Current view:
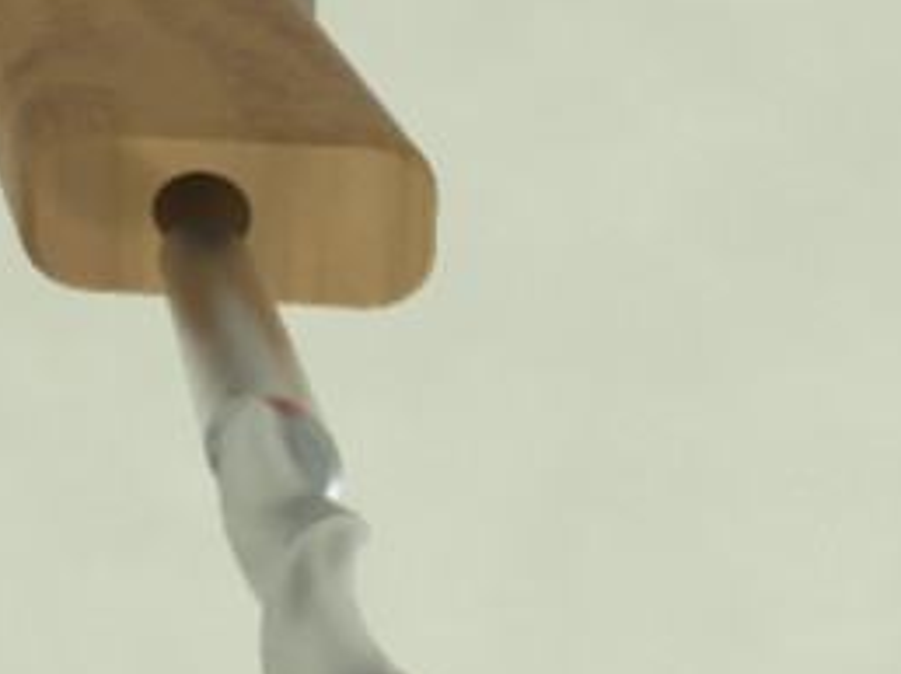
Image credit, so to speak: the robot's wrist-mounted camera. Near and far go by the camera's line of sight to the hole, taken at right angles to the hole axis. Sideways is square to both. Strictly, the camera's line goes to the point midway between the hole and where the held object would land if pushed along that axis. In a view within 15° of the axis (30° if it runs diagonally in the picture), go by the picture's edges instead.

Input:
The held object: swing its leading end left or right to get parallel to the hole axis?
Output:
Left
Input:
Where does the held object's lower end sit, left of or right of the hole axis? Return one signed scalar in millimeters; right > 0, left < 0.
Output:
-2.0
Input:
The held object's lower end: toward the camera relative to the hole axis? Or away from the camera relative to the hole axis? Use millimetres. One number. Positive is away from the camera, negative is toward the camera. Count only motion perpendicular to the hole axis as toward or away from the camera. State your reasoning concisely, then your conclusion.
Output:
Leading end at [208, 266], hole at [201, 213]
Gap along the axis ≈ 3.1 mm
Pushed straight in, it lands at [198, 248]
Its miss has a component of 32.9 px away from the camera
Scale that way ≈ 8.99 px/mm
Offset = 32.9 / 8.99 = 3.7 mm
=> 3.7
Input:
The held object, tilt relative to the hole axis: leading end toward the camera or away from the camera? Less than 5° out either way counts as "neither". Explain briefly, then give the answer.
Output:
If it were straight, the held object would be seen about 36° from end-on
It's seen about 17° from end-on
Its back end leans 36 - 17 = 19° toward the camera, so its leading end points away from the camera
=> Away
